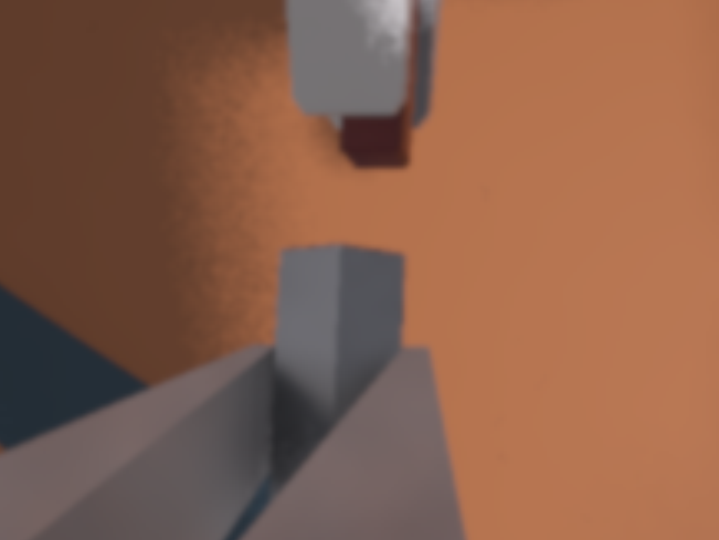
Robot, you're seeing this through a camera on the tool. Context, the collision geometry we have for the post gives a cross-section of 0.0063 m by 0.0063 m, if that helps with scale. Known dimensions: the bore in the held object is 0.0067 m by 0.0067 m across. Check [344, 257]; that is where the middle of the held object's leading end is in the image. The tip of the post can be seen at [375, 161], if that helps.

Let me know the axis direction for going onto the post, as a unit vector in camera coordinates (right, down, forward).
[0.00, -0.98, 0.20]
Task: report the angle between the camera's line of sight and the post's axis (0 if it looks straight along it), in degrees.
74 degrees
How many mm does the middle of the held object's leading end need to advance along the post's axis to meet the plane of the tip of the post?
9.4 mm
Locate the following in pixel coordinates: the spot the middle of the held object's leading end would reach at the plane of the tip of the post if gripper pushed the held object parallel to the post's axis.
[349, 167]
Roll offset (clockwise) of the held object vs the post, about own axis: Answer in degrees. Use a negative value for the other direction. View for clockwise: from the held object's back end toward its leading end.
-20
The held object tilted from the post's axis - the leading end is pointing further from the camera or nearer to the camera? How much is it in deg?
0 degrees
